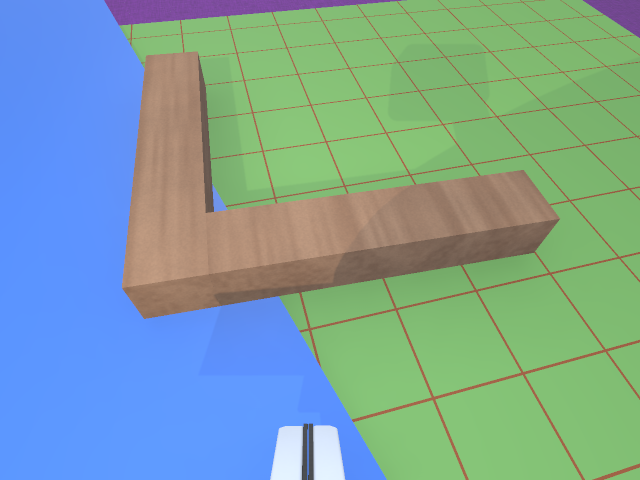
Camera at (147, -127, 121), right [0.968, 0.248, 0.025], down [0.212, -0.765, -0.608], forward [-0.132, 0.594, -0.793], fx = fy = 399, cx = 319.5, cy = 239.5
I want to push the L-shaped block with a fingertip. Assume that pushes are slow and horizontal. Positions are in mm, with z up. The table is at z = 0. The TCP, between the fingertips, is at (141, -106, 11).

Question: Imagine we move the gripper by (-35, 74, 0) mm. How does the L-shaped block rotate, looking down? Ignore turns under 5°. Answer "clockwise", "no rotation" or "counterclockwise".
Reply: no rotation

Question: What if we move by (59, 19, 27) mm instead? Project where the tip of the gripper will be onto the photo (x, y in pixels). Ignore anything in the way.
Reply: (605, 387)
